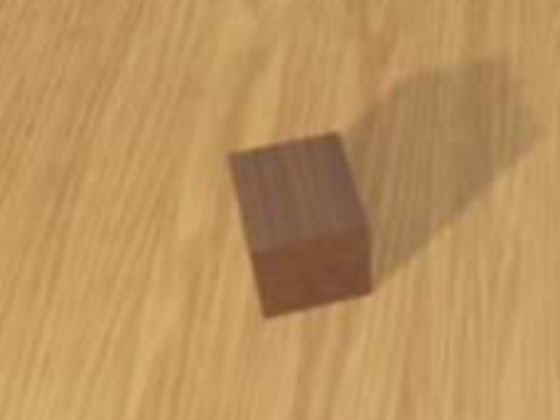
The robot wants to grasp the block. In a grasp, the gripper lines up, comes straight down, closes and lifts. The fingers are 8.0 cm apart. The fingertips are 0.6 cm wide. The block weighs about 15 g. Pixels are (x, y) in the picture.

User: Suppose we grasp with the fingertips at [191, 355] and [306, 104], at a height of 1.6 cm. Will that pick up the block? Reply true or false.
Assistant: false
